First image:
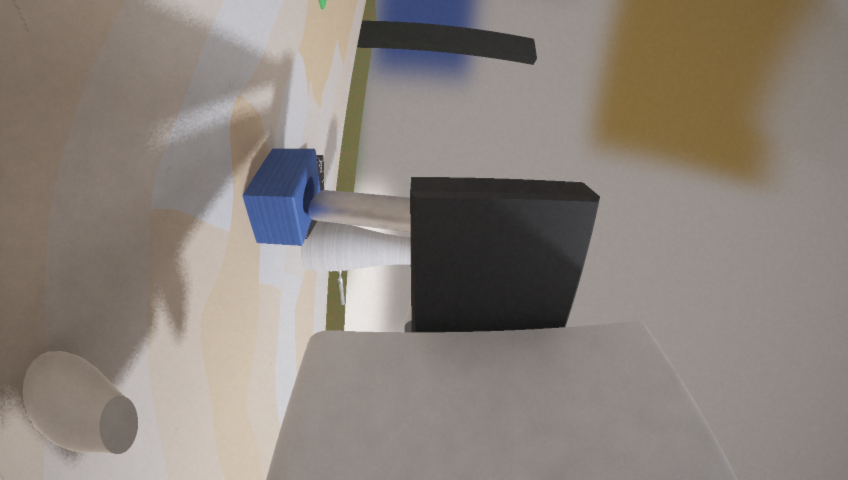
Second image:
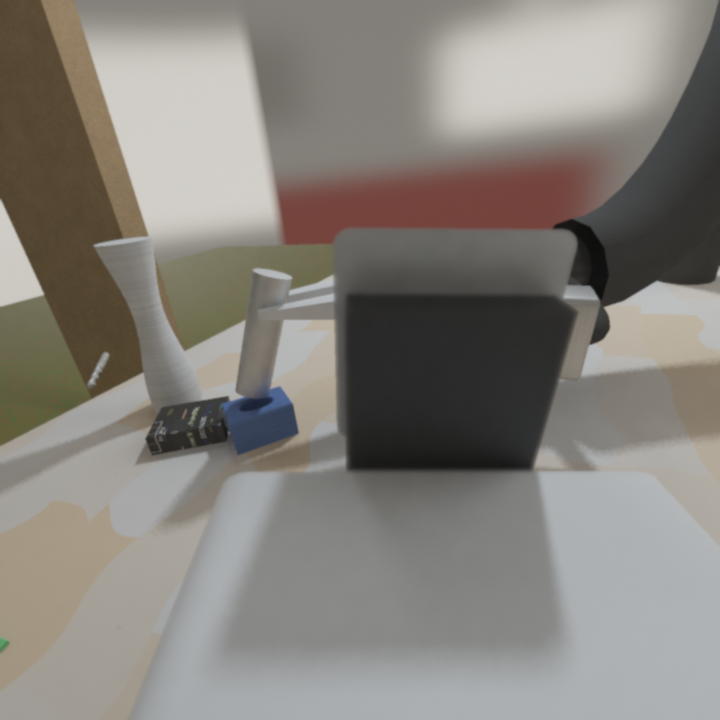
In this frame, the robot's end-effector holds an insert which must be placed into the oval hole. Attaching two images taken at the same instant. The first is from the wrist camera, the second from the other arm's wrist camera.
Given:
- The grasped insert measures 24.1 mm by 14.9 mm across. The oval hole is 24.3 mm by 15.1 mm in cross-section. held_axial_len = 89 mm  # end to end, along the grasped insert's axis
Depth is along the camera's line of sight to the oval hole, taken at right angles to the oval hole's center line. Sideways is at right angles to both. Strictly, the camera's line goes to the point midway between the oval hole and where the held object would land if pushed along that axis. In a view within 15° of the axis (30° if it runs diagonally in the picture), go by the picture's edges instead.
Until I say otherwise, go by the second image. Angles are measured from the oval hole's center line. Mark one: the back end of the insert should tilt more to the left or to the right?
left
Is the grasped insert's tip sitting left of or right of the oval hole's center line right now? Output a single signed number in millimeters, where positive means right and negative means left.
-1
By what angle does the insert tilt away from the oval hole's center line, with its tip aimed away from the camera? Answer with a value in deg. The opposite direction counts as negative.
9
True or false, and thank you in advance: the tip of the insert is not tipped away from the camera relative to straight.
False
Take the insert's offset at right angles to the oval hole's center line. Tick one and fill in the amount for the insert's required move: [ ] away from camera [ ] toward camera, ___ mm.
Toward camera, 7 mm
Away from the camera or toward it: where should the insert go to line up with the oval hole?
Toward it
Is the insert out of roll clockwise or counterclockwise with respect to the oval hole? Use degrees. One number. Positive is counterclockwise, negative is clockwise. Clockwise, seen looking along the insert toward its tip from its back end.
-16
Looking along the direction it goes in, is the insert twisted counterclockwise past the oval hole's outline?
No.
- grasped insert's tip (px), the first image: x=321, y=204
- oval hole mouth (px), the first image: x=309, y=193
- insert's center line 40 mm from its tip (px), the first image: x=388, y=212
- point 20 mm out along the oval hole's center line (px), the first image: x=345, y=195
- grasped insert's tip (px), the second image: x=252, y=392
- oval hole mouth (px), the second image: x=256, y=403
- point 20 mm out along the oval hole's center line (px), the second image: x=249, y=379
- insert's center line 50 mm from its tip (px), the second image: x=263, y=330
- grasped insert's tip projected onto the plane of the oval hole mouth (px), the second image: x=254, y=399
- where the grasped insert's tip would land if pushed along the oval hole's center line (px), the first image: x=310, y=204
